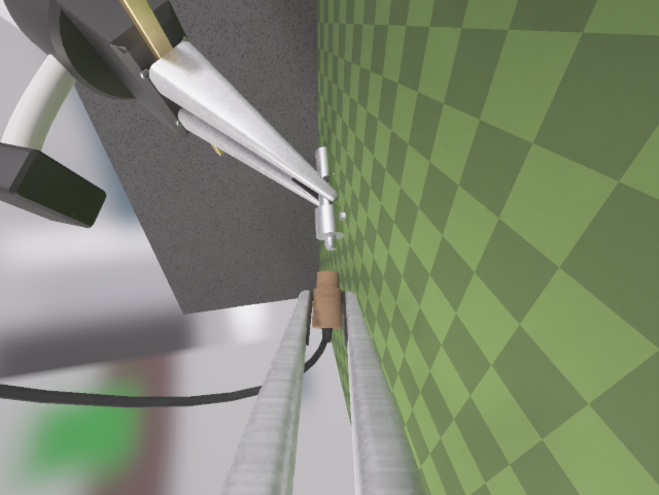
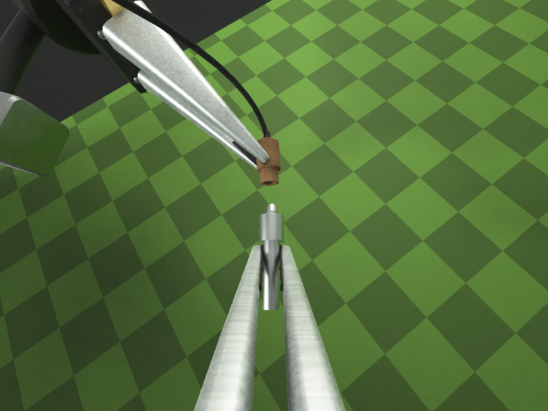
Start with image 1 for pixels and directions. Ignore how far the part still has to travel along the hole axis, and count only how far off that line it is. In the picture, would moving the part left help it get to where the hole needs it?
Yes

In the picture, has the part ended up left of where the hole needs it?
No

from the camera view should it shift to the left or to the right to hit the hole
to the left

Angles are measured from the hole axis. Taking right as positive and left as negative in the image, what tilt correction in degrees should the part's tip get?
-5°

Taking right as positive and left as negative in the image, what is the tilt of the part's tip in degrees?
5°

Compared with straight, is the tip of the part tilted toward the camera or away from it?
The tip is tilted 4° away from the camera.

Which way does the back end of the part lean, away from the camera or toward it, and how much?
Toward the camera, 4 degrees.
